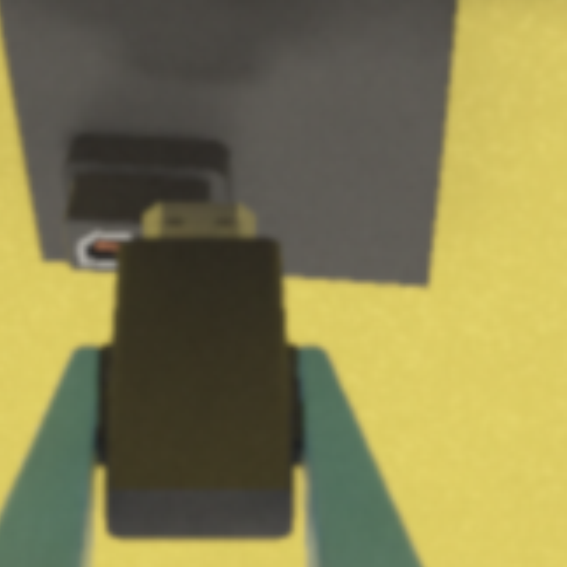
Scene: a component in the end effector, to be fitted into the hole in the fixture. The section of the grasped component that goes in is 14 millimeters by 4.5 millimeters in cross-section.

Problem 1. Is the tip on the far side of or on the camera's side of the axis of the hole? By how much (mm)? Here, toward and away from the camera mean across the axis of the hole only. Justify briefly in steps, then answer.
Tip at x=199, y=215, hole at x=134, y=251
Gap along the axis ≈ 8.8 mm
Pushed straight in, it lands at x=208, y=168
Its miss has a component of 95.9 px towards the camera
Scale that way ≈ 5.13 px/mm
Offset = 95.9 / 5.13 = 18.7 mm
Final answer: 18.7 mm to the camera's side

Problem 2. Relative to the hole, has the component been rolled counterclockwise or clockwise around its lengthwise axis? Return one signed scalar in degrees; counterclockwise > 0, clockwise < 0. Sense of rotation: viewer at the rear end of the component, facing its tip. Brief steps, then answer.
Across its tip, its midline runs from x=144, y=215 to x=254, y=215
Matched to the hole, that would run from x=144, y=217 to x=254, y=213
So it's rolled about 2° clockwise
Final answer: -2

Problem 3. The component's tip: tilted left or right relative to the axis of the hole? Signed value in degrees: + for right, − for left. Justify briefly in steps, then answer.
Tip at x=199, y=215
30 mm back along its center line: x=199, y=380
If it were straight, that would be at x=164, y=400
The difference has a component of 29.3 px right
At about 8.87 px/mm, that's 29.3 / 8.87 = 3.3 mm
Its rear end leans asin(3.3 / 30) = 6° that way, so its tip points left
Final answer: -6

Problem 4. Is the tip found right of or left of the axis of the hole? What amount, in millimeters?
7.6 mm right

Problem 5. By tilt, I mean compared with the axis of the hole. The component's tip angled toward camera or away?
away

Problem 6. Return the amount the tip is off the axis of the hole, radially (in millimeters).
20.2
